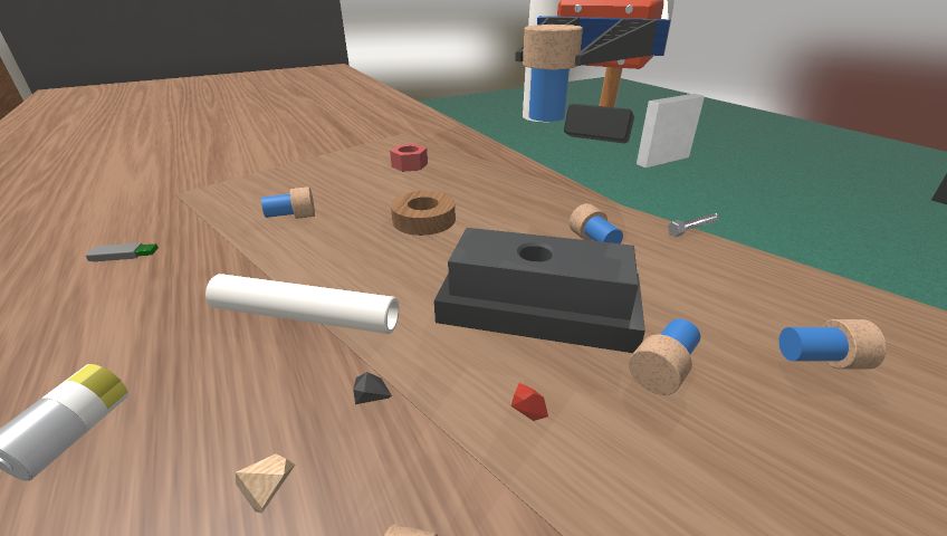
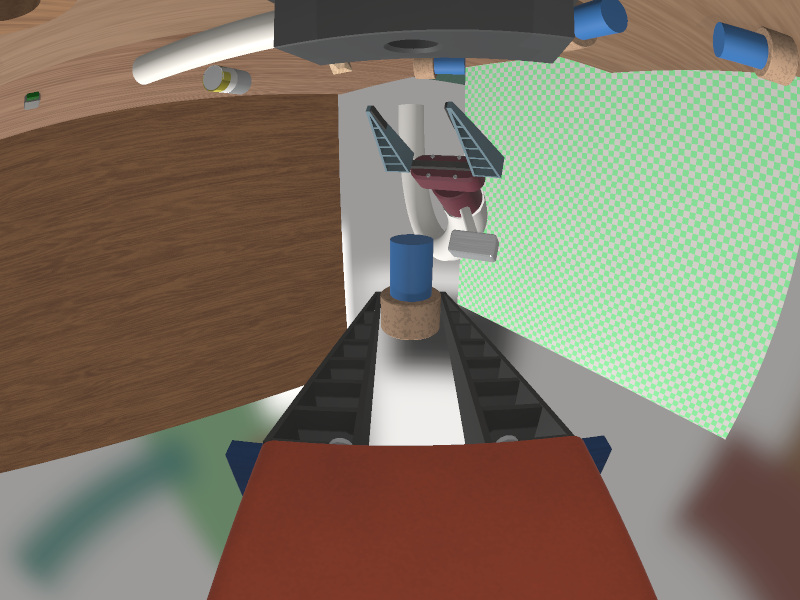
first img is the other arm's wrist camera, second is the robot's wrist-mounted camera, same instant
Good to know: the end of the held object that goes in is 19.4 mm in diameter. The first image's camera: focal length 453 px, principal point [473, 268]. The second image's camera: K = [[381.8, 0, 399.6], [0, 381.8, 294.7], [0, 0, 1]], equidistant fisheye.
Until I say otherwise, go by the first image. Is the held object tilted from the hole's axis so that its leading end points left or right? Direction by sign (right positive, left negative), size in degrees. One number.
0
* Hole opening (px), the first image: [536, 251]
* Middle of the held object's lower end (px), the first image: [546, 116]
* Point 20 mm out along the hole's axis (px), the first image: [538, 224]
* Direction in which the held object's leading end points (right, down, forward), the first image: [0.01, 0.84, 0.54]
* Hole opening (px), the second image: [413, 46]
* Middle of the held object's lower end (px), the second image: [411, 239]
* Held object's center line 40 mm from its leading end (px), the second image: [410, 320]
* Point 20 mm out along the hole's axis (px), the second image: [413, 91]
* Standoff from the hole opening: 84.8 mm
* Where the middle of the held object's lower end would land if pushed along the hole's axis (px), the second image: [412, 46]
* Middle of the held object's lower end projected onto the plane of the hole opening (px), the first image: [536, 251]
